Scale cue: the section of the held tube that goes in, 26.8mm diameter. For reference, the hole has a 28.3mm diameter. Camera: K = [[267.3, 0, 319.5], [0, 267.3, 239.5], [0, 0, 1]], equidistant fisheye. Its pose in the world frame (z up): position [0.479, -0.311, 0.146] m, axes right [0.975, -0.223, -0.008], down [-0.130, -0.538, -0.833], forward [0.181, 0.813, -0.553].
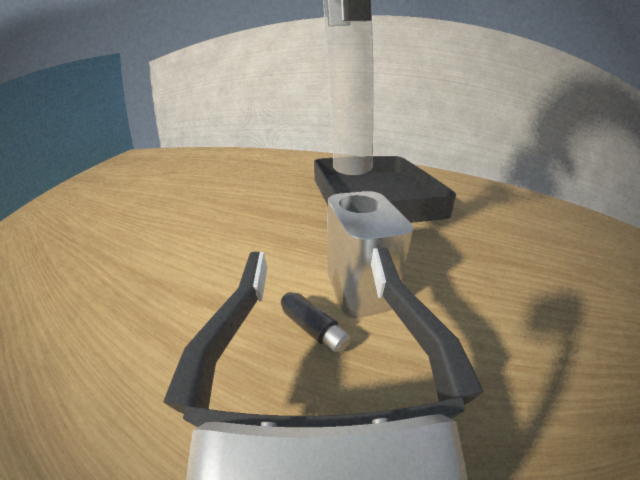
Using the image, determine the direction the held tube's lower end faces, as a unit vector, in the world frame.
[0.09, 0.13, -0.99]

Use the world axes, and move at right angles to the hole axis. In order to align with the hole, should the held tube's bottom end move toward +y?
no

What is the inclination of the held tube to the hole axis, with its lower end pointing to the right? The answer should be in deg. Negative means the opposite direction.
+2

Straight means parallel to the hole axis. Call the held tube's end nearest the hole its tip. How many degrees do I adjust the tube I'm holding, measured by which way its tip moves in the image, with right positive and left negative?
-2°

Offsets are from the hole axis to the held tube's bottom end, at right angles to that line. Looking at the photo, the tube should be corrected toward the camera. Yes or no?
Yes

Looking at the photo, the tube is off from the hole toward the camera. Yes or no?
No

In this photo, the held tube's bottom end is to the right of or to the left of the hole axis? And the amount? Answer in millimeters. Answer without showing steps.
5.9 mm left

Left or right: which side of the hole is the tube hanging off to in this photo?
left

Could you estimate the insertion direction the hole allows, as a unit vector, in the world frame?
[0.00, 0.00, -1.00]

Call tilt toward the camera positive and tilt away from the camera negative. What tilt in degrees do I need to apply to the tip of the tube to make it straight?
+9°

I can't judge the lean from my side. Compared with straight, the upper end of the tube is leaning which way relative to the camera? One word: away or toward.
toward

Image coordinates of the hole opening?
(359, 203)

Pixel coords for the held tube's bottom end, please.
(353, 167)

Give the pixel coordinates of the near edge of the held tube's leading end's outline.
(352, 175)

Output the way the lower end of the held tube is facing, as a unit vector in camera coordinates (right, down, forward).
[0.07, 0.74, 0.67]

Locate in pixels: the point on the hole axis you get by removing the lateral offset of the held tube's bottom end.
(361, 173)

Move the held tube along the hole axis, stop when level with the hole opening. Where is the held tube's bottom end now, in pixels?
(351, 196)

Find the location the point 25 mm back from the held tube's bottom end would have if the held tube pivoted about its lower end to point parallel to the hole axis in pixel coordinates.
(354, 131)
